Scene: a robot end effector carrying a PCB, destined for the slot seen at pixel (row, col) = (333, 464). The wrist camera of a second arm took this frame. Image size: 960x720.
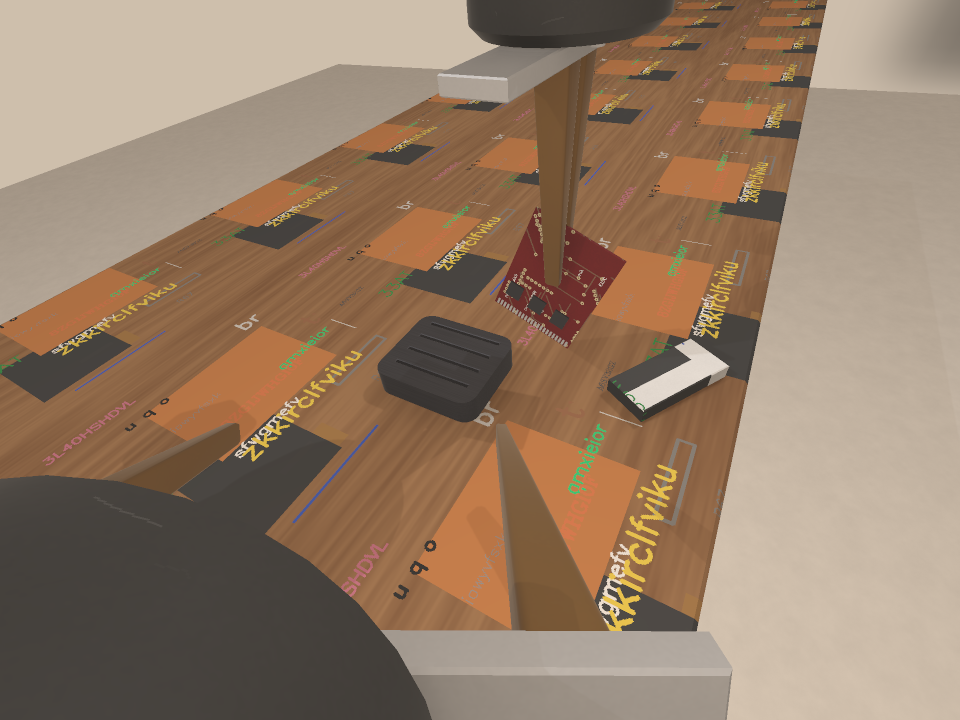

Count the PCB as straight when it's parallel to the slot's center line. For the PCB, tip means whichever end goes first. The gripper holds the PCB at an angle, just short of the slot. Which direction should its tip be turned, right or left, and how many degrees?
Right, 21 degrees
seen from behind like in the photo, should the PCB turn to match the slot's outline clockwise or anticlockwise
anticlockwise
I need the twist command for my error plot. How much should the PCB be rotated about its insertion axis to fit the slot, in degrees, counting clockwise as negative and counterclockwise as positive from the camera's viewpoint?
2°
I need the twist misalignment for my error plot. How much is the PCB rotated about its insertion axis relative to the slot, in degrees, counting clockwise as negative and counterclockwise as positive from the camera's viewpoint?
-2°
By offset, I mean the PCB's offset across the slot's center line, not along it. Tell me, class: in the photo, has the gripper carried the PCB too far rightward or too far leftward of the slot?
It has carried it too far rightward.
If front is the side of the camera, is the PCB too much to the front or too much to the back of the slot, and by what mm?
Too much to the front, 19.3 mm.
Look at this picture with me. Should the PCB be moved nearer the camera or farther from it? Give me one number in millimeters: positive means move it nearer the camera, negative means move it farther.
-19.3 mm
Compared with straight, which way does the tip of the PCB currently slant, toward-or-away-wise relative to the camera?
Away from the camera
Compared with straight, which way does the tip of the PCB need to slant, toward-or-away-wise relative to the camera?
Toward the camera
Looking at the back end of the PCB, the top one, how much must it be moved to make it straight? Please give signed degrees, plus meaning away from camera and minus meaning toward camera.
+8°
